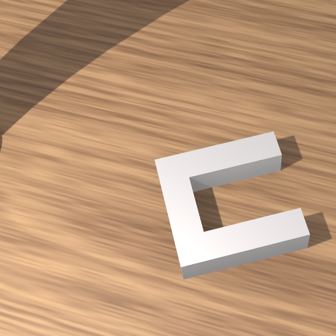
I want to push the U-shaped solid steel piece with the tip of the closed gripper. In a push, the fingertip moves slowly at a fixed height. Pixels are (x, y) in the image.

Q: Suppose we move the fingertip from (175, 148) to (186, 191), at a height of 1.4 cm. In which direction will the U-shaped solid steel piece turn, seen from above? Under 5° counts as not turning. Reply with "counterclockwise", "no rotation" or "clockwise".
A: counterclockwise
